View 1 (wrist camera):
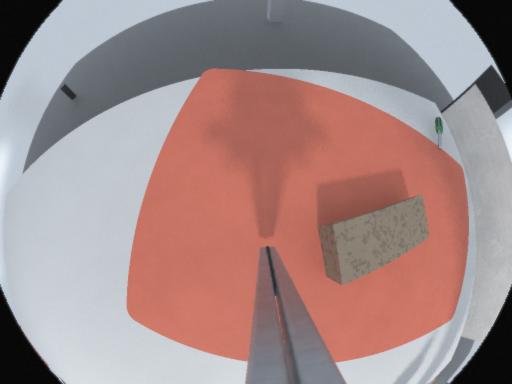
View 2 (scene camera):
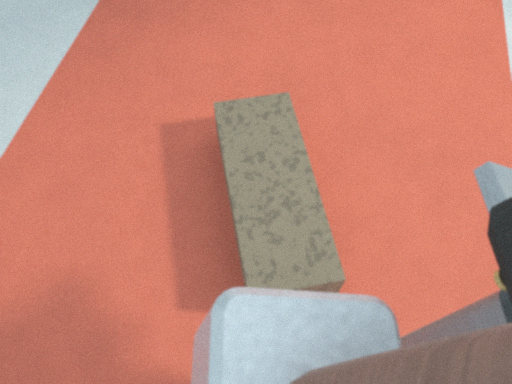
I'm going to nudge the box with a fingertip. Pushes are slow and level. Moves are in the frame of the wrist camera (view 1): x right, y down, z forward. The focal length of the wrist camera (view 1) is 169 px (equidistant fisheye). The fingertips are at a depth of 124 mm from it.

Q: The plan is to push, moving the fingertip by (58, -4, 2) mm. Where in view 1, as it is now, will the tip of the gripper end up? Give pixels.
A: (336, 241)

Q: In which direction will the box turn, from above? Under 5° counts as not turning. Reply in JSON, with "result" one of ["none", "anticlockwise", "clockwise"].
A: {"result": "none"}

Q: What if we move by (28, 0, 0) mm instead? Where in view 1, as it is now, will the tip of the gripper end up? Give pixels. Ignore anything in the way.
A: (302, 249)
